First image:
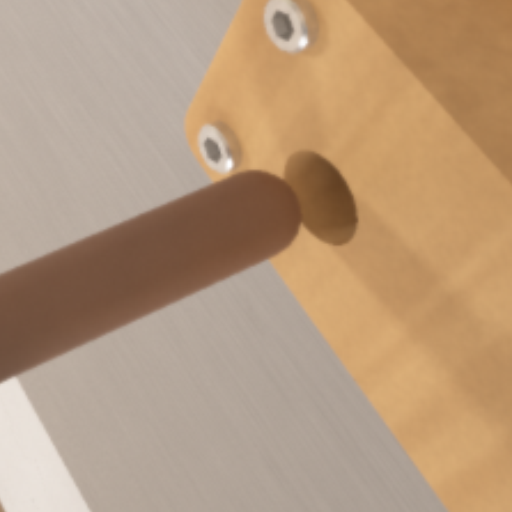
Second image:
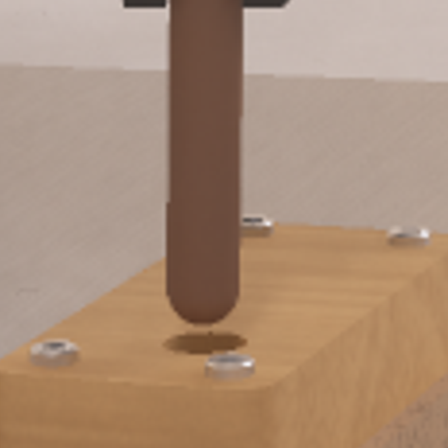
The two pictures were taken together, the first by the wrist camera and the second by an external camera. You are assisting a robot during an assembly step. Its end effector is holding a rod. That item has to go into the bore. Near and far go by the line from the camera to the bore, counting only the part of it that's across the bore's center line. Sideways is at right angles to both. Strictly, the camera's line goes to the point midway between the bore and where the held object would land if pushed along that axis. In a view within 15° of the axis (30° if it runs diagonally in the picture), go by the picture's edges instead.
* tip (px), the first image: [290, 198]
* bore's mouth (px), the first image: [319, 197]
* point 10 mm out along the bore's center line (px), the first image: [225, 241]
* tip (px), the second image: [202, 323]
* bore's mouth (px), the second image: [204, 342]
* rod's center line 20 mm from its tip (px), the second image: [205, 129]
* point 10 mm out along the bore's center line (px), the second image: [202, 245]
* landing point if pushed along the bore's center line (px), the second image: [203, 345]
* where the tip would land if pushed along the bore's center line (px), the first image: [310, 189]
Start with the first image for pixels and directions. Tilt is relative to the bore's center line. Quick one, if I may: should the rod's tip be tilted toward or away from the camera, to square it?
Away
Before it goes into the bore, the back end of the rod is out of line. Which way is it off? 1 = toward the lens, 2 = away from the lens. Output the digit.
2
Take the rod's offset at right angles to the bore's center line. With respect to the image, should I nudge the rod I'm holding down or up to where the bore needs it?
down
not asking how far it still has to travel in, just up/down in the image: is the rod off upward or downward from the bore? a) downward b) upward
b
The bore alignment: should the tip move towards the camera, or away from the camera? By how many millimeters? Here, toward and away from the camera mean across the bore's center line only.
0.5 mm towards
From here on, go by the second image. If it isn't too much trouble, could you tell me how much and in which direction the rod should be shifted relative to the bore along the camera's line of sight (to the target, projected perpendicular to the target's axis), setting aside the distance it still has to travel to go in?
1.0 mm away from the camera
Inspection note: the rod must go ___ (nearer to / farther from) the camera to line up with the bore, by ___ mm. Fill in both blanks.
Farther from, 1.0 mm
